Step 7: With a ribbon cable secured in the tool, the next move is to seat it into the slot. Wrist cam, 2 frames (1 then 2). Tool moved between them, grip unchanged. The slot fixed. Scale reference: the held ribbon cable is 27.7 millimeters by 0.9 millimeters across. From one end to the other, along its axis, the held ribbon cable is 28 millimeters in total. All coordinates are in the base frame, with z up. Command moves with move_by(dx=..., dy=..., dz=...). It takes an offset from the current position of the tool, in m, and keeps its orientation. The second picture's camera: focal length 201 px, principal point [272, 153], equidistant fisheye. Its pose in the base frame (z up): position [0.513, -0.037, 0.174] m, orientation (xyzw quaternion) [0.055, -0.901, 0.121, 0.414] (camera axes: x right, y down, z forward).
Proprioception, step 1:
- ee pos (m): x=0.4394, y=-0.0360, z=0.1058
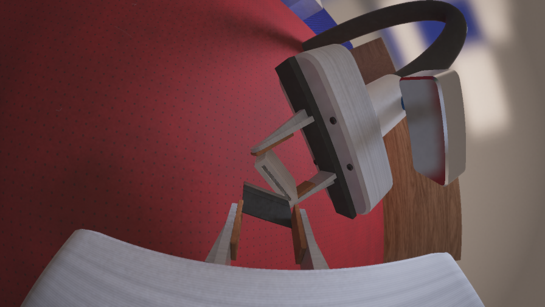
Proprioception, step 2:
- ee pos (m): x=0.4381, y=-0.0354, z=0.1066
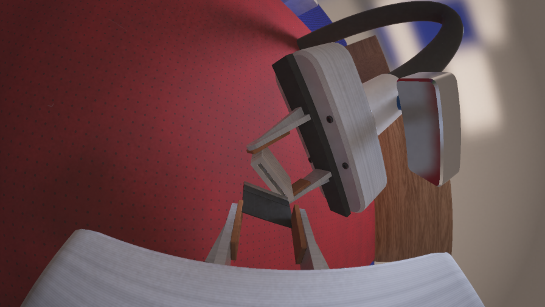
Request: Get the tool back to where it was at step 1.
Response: move_by(dx=0.0013, dy=-0.0006, dz=-0.0008)

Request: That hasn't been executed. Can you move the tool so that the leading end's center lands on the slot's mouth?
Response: move_by(dx=-0.0034, dy=-0.0045, dz=0.0026)
